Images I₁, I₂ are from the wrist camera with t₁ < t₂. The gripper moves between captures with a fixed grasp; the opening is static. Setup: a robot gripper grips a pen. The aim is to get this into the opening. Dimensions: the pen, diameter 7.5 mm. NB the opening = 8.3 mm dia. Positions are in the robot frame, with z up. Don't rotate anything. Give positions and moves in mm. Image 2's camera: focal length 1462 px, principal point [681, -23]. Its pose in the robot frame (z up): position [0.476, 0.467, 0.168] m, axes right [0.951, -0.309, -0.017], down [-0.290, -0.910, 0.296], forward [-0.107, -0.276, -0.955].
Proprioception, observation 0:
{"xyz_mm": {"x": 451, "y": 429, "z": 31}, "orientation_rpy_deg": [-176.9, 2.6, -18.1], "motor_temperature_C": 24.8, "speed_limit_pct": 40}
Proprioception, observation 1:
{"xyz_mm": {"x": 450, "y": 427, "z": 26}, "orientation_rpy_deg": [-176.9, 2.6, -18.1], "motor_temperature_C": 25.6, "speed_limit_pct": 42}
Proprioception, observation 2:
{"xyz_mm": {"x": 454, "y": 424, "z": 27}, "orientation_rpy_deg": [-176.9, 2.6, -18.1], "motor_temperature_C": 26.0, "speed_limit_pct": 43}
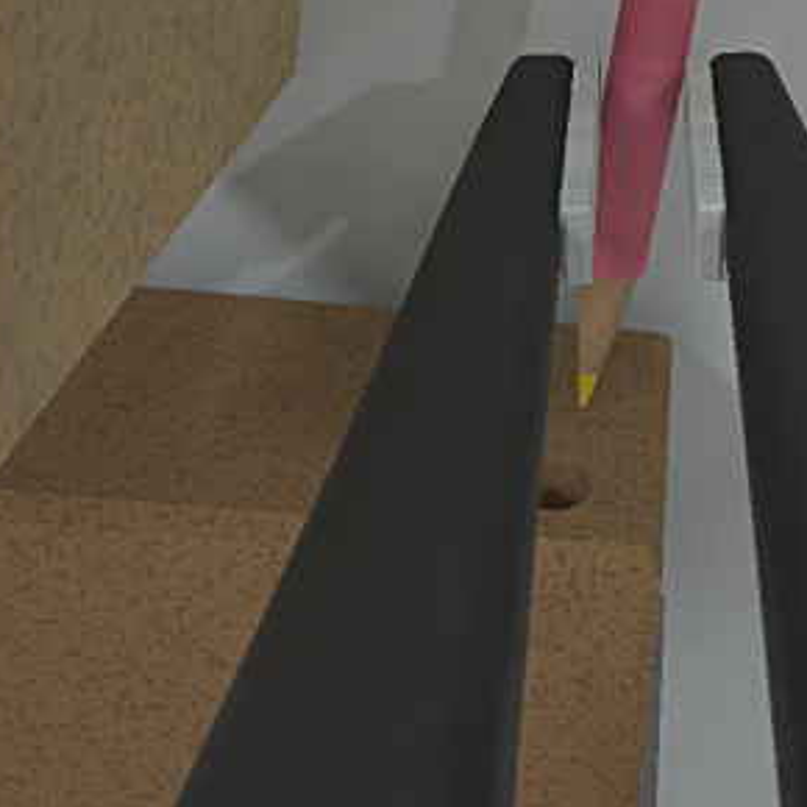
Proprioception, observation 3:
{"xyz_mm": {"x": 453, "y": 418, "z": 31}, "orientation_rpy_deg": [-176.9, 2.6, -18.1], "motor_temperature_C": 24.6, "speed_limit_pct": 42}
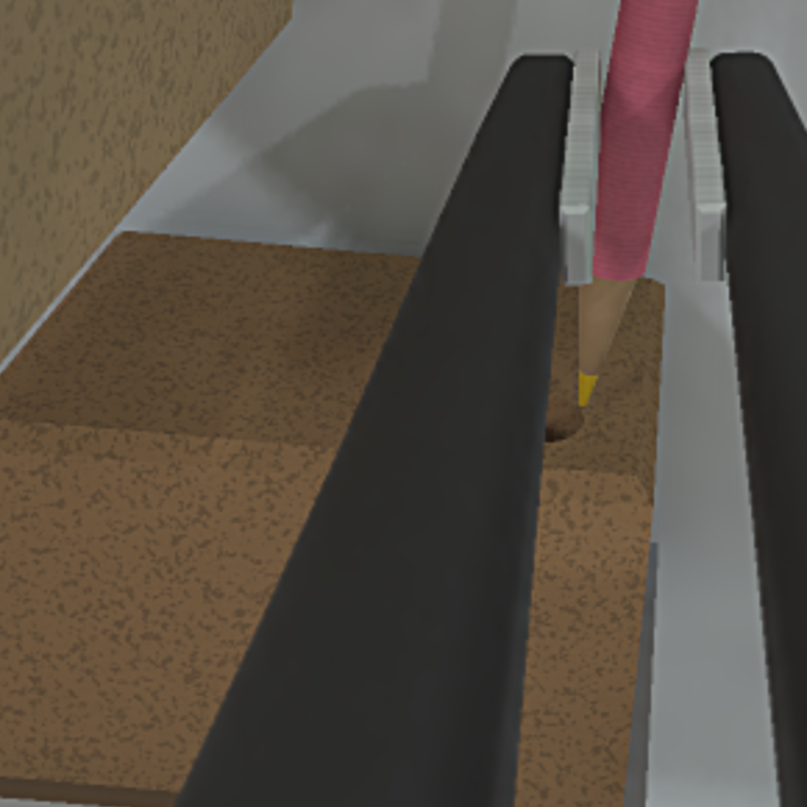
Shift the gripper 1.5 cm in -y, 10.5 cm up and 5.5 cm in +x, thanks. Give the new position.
{"x": 508, "y": 403, "z": 136}
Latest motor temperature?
24.6 C
